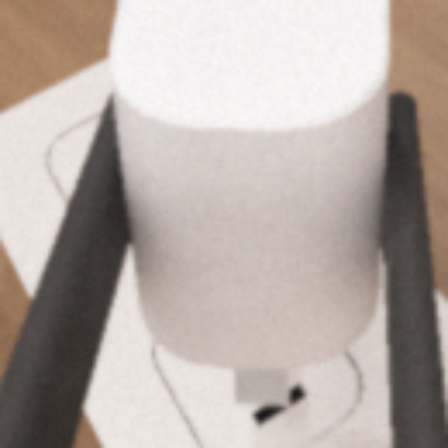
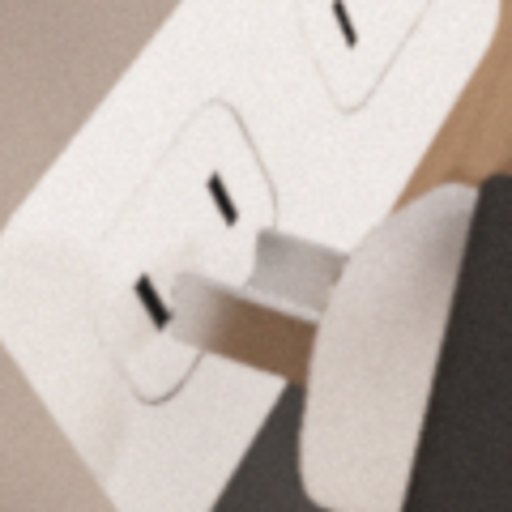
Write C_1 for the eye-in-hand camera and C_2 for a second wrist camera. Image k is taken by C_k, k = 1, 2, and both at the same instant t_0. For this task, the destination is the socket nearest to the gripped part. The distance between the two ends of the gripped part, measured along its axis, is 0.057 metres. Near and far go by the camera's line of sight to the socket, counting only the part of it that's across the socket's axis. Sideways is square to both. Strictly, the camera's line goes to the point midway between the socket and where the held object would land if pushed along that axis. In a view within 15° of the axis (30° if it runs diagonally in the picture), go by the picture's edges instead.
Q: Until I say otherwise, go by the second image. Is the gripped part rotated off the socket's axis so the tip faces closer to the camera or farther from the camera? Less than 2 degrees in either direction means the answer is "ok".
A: Closer

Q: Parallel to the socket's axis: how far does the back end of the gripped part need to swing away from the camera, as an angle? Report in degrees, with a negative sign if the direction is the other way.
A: -5

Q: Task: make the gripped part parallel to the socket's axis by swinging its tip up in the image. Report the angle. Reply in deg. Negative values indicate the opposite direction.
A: -8

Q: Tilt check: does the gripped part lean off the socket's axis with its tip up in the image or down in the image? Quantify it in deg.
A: Up, 8 degrees

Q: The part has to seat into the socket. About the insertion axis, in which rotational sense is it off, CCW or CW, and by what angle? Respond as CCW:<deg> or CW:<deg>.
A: CW:31

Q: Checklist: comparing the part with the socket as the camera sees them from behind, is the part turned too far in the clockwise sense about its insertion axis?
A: Yes
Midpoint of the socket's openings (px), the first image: [255, 365]
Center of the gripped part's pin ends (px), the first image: [265, 354]
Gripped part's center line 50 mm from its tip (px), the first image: [255, 67]
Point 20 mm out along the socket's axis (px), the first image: [223, 271]
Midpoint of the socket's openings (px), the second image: [188, 250]
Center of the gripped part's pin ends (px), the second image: [216, 278]
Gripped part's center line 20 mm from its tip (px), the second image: [402, 343]
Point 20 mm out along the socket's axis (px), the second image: [370, 282]
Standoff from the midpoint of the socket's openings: 4 mm
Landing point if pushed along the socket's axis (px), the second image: [184, 272]
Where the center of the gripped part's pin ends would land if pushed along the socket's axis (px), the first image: [270, 370]
